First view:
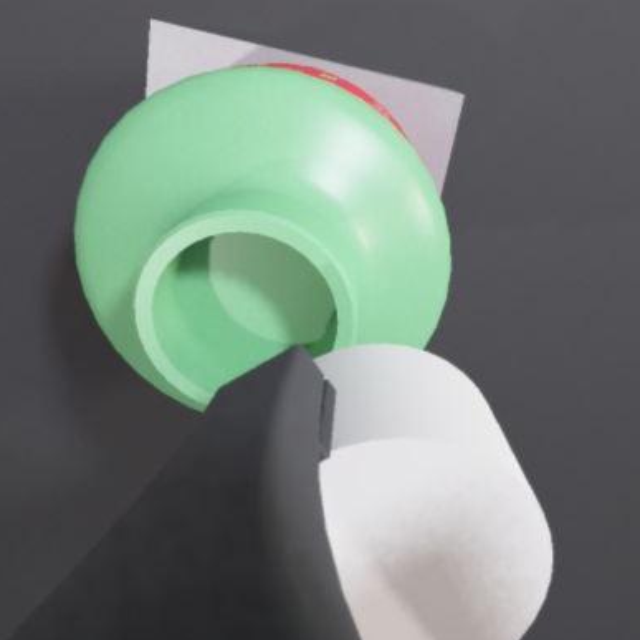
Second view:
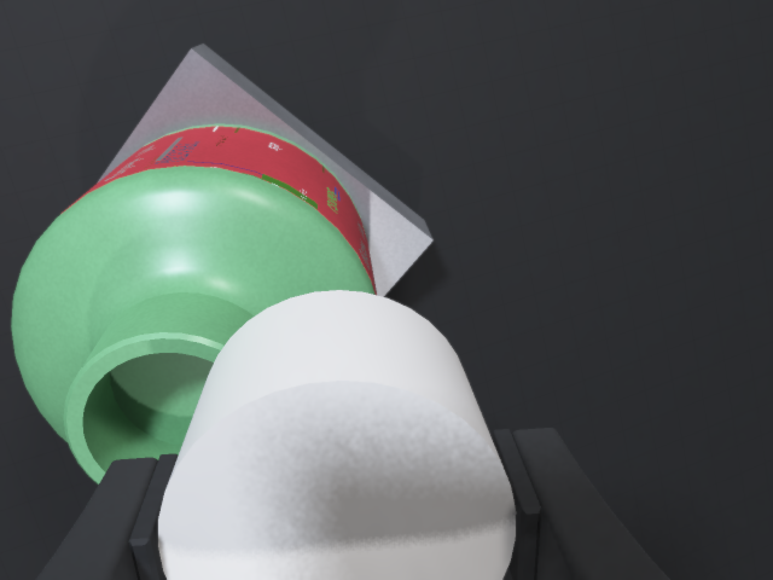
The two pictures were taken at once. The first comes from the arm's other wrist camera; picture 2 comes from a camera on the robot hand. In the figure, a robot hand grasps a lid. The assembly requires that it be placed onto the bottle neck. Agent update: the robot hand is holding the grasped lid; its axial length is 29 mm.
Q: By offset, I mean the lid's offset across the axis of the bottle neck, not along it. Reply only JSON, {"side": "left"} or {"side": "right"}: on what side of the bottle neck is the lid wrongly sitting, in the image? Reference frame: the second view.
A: {"side": "right"}

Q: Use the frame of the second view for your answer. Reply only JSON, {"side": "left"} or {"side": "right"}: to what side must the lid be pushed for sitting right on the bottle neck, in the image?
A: {"side": "left"}

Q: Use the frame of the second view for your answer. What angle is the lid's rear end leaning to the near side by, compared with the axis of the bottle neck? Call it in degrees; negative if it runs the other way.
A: 3.3

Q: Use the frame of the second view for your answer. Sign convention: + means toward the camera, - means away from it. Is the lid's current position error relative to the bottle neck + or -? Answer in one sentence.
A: The error is +.
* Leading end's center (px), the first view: (375, 458)
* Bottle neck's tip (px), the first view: (246, 321)
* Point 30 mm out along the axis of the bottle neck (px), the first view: (208, 413)
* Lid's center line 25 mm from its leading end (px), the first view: (389, 562)
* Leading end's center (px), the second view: (338, 415)
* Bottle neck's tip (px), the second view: (174, 430)
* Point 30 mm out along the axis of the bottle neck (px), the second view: (129, 563)
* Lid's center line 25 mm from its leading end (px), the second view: (340, 519)
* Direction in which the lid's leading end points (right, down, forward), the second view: [-0.07, -0.33, 0.94]
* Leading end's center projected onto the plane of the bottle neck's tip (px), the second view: (337, 380)
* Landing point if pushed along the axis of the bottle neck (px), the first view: (373, 425)

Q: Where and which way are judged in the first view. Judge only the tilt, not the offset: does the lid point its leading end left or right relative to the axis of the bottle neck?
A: Left

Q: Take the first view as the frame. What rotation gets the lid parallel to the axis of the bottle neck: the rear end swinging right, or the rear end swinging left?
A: Left
